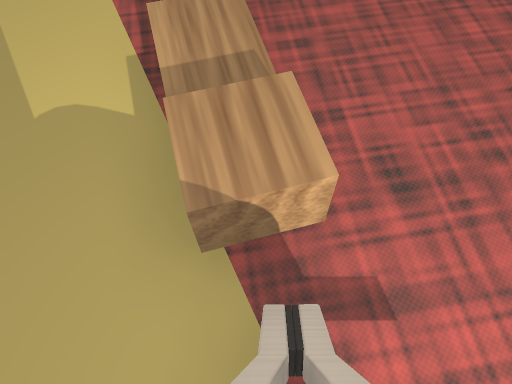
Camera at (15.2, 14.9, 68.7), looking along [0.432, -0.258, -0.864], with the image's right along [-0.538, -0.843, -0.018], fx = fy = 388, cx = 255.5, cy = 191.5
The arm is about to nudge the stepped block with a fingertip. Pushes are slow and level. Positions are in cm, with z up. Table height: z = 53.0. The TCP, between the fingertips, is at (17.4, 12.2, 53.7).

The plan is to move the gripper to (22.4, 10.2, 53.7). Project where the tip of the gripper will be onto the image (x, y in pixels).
(264, 196)

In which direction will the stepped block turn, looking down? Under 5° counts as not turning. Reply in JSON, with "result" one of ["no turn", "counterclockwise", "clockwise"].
{"result": "no turn"}
